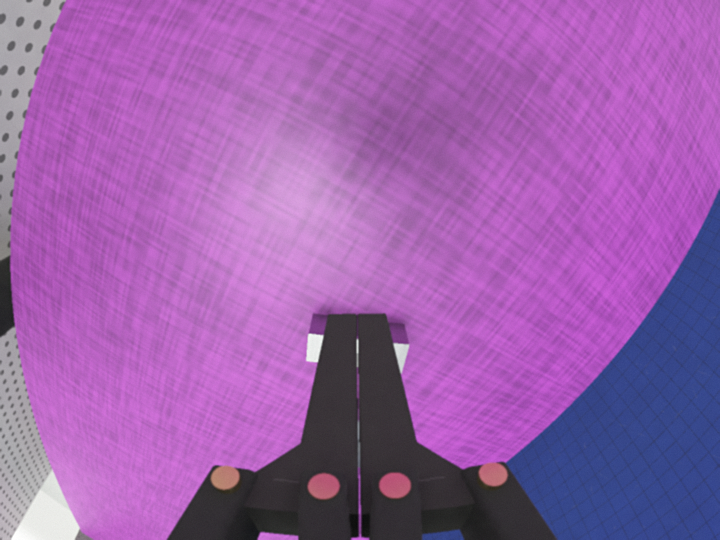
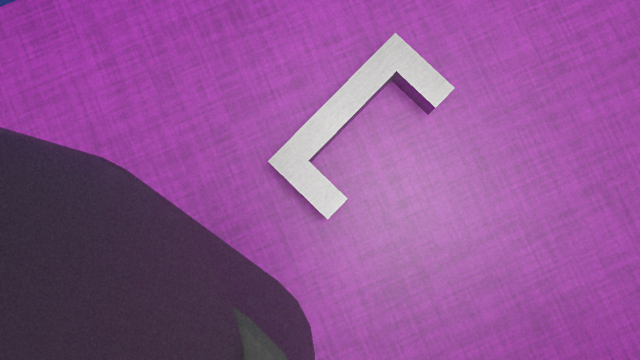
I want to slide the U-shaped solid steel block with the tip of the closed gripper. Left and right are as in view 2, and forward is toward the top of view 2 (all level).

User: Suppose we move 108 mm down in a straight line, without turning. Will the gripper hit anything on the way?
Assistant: Yes
